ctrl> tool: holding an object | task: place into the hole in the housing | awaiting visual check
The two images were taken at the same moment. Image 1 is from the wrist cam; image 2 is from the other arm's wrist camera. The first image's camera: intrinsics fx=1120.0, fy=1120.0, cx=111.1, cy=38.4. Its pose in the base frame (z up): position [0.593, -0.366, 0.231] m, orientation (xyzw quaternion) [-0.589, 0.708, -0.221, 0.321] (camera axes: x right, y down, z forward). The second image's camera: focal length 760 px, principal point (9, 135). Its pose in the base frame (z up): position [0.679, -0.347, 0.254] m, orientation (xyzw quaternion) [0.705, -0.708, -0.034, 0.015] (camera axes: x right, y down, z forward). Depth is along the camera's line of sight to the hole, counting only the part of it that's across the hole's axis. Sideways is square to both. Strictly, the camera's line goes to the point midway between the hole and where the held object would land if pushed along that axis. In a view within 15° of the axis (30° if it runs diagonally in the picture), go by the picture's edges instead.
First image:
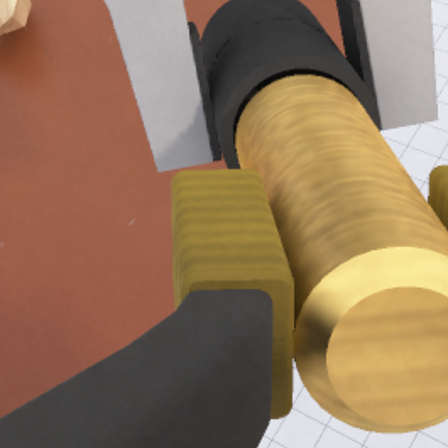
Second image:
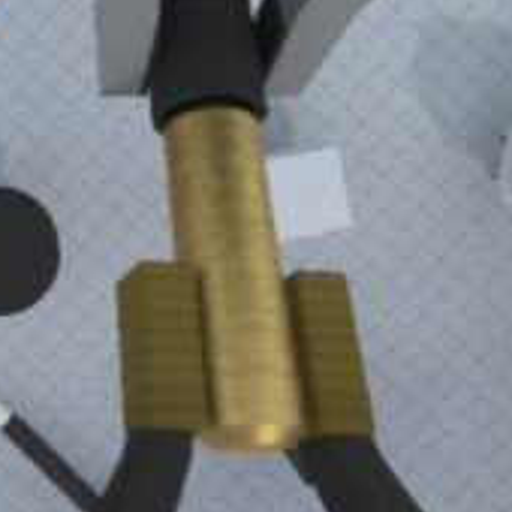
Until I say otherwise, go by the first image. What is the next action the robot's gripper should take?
It's lined up and straight, so push it straight in.
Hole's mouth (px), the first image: (299, 132)
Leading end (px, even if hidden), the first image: (300, 133)
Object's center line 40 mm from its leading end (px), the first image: (377, 301)
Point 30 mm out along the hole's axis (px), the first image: (352, 245)
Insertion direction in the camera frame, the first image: [0.01, -0.24, 0.97]
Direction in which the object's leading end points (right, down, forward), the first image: [0.01, -0.24, 0.97]
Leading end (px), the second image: (209, 119)
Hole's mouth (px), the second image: (209, 118)
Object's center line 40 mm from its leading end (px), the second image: (241, 381)
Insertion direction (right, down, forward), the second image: [0.01, -0.89, 0.45]
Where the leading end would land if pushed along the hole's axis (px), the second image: (209, 118)
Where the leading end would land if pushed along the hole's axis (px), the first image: (299, 132)

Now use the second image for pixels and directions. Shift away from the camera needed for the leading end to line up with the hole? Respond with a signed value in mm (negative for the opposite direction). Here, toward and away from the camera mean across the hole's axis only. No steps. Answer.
0.0
